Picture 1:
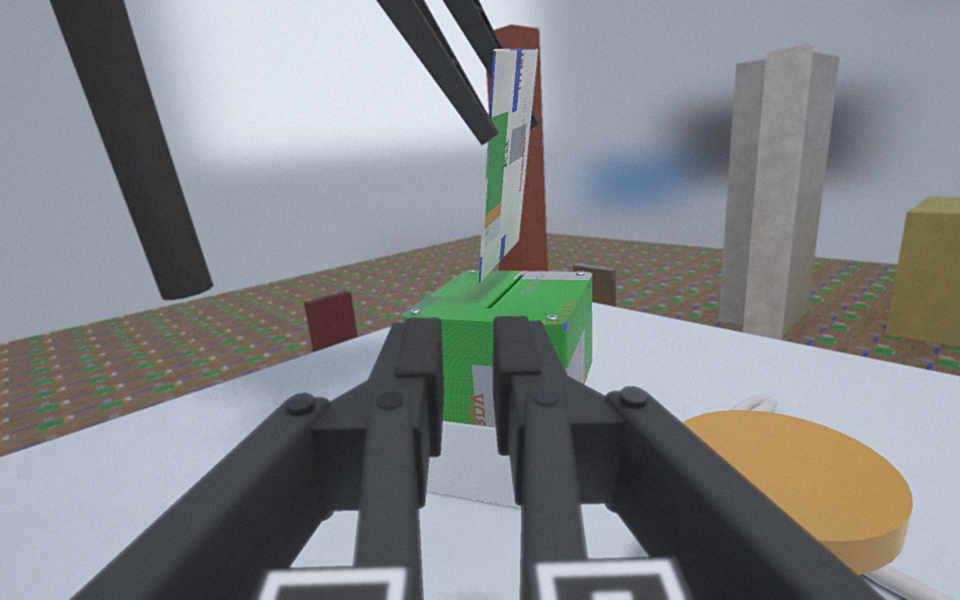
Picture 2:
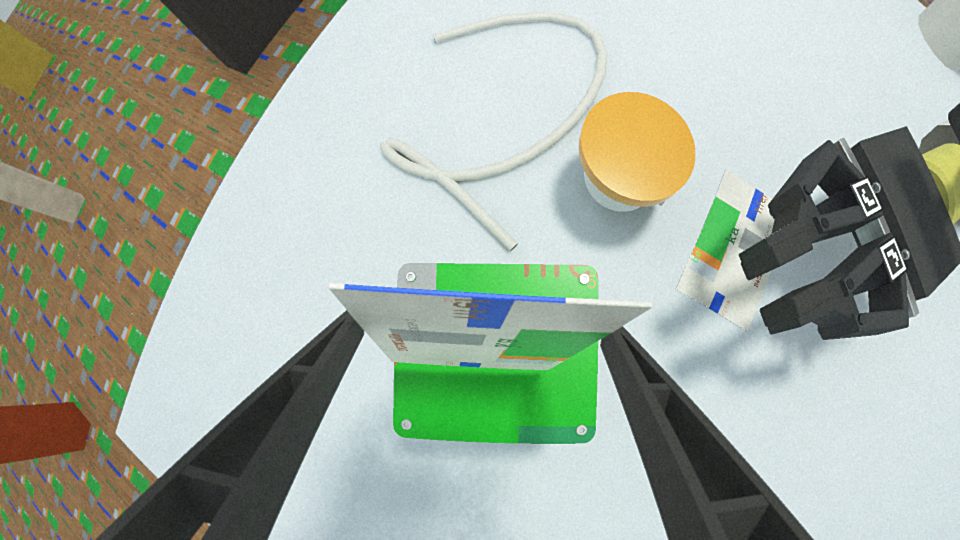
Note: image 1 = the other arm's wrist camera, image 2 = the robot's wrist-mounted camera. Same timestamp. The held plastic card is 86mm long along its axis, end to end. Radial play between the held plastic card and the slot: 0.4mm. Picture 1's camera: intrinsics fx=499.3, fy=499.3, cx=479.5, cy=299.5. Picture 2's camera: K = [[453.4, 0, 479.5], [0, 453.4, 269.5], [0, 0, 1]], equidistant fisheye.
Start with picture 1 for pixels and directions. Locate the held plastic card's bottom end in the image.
(500, 259)
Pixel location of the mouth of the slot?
(507, 289)
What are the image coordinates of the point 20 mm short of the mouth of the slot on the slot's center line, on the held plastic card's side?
(504, 246)
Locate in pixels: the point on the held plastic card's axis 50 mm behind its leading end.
(510, 147)
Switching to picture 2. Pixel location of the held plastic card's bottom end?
(470, 365)
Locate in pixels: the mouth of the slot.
(482, 354)
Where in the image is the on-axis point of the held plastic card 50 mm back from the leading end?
(480, 338)
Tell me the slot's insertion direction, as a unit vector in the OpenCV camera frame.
[0.08, 0.15, 0.99]
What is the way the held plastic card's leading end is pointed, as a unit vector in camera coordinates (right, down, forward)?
[-0.07, 0.33, 0.94]
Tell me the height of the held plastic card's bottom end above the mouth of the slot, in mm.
13.2 mm
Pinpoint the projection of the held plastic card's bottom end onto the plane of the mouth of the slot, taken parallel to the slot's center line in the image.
(473, 363)
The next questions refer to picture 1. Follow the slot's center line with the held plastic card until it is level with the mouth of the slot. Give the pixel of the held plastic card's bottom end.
(502, 287)
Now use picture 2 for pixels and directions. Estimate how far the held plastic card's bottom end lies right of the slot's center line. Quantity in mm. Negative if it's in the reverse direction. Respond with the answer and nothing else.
-3.4
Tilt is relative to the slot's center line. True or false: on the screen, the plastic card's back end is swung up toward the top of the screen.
True
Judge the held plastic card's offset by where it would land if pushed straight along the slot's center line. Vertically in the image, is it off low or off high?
Low
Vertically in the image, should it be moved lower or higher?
Higher
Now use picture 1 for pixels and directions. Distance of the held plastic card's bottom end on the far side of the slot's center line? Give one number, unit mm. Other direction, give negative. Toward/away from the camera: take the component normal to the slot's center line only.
+4.2
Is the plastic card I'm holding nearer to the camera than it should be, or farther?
It's farther than it should be.
